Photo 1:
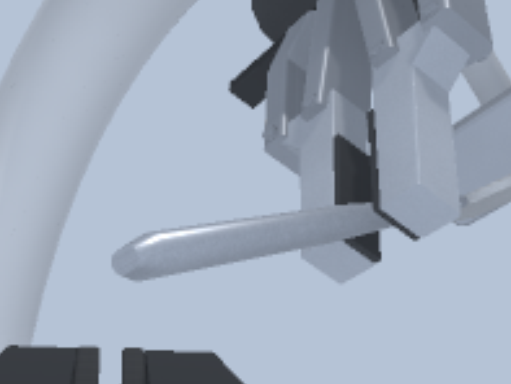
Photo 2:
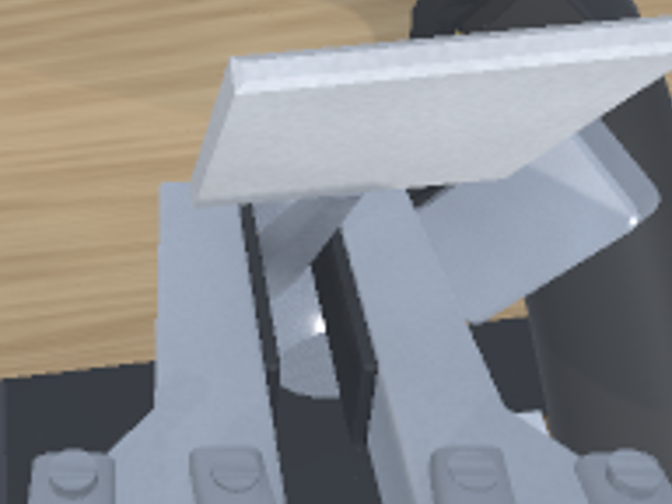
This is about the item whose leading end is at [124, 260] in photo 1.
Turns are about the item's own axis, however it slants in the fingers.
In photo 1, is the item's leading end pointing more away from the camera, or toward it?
Toward
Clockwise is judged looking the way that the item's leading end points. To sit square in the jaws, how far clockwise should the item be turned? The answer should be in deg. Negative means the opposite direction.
6
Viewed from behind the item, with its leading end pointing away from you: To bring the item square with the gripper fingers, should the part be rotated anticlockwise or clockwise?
Clockwise
